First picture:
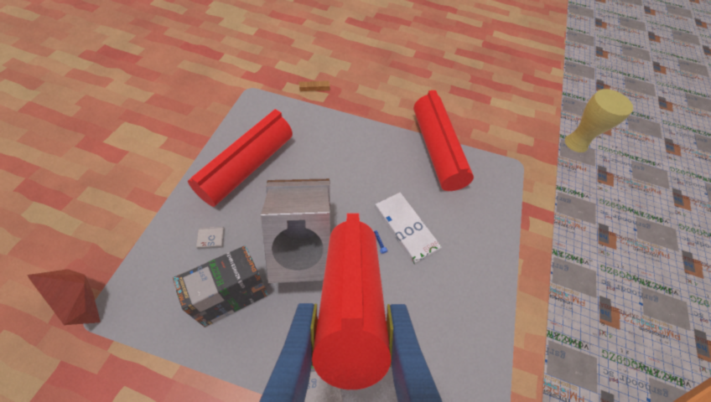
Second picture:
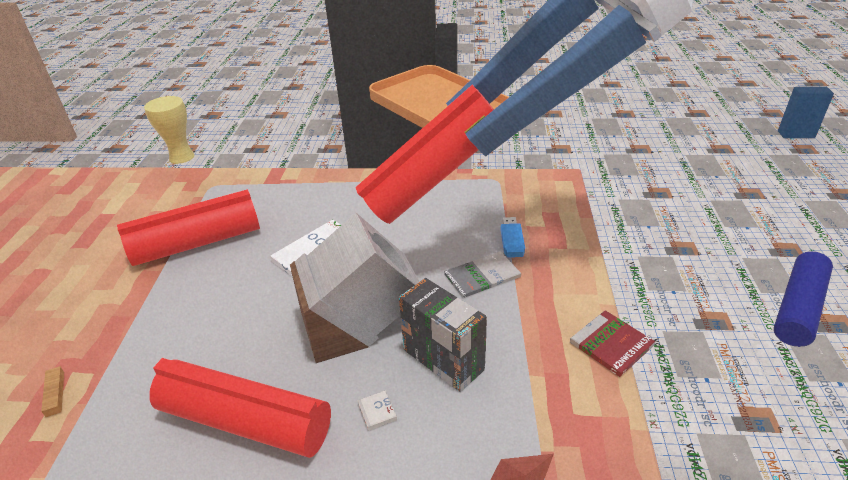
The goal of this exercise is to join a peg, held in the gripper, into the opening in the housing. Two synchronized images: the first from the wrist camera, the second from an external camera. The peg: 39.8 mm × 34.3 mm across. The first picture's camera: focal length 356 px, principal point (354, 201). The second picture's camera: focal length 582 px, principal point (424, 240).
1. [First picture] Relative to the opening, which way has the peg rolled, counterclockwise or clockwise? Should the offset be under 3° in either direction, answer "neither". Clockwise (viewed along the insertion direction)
neither

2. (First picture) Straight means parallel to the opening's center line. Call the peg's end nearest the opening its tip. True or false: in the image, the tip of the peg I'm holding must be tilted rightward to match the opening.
False

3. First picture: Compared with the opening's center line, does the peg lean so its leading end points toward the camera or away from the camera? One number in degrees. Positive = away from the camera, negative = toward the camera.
4

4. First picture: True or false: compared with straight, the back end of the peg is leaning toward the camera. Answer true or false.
true

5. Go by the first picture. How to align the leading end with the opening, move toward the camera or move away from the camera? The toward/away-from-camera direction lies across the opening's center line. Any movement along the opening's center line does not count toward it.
away

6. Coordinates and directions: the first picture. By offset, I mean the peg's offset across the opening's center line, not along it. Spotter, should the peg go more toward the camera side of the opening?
No
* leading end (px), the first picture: (352, 241)
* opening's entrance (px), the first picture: (297, 249)
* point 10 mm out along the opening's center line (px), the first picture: (297, 256)
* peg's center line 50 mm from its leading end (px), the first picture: (352, 279)
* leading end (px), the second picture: (376, 206)
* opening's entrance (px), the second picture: (391, 253)
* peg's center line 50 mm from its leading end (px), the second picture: (425, 164)
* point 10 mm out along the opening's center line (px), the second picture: (401, 244)
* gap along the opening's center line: 10.3 mm
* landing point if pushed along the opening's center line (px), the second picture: (366, 214)
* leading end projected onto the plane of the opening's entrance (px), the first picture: (351, 234)
